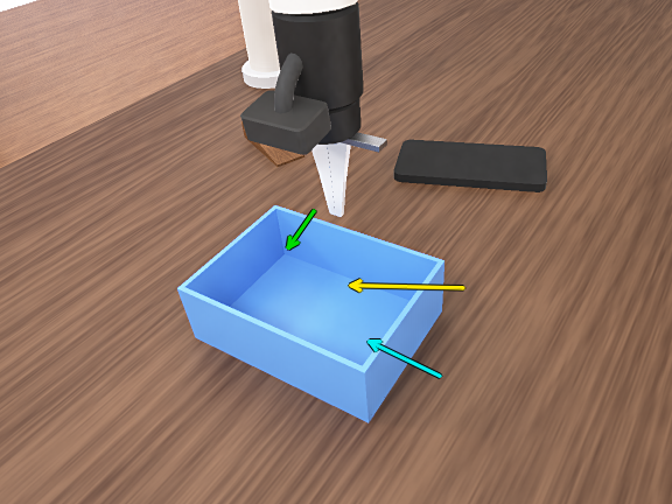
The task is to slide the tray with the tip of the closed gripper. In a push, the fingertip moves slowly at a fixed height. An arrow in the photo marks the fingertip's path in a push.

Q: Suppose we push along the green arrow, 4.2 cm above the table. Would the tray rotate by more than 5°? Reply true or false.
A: true

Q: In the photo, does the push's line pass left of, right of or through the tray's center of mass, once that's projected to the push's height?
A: Left of it

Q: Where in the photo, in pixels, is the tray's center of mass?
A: (317, 307)

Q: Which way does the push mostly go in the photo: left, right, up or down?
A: down

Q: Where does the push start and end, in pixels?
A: From (314, 211) to (288, 247)
